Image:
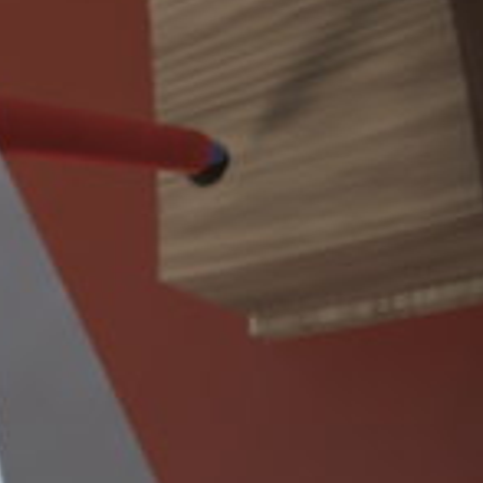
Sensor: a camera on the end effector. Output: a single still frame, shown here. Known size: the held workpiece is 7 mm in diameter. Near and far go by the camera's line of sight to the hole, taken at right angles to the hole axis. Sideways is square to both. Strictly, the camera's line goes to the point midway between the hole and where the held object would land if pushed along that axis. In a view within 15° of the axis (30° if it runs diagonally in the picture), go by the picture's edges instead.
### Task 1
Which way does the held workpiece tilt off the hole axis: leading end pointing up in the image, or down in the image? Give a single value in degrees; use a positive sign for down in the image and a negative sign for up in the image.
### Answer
-11
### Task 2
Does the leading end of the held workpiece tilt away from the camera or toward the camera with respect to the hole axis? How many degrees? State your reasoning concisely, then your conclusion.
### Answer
Leading end at (228,156)
50 mm back along its center line: (48,131)
If it were straight, that would be at (42,45)
The difference has a component of 40.1 px toward the camera
At about 5.33 px/mm, that's 40.1 / 5.33 = 7.5 mm
Its rear end leans asin(7.5 / 50) = 9° that way, so its leading end points away from the camera
Answer: Away, 9°
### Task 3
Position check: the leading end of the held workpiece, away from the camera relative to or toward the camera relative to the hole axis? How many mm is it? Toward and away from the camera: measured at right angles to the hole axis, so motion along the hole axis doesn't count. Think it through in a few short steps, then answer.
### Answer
Leading end at (228,156), hole at (206,161)
Gap along the axis ≈ 4.1 mm
Pushed straight in, it lands at (240,163)
Its miss has a component of 29.7 px toward the camera
Scale that way ≈ 4.68 px/mm
Offset = 29.7 / 4.68 = 6.3 mm
Answer: Toward, 6.3 mm
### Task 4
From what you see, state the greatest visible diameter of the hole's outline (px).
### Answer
50 px
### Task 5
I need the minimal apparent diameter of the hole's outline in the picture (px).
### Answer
40 px
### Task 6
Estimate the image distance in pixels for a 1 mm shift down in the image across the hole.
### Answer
5.7
